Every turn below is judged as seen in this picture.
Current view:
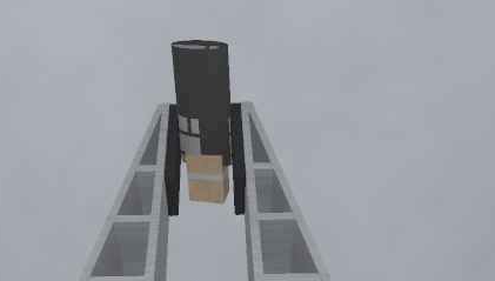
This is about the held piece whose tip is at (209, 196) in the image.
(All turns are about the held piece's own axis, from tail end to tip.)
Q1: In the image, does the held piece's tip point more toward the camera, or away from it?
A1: away

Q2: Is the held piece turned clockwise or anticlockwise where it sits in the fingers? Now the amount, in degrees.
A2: 15° clockwise

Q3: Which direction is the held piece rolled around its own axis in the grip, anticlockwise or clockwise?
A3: clockwise
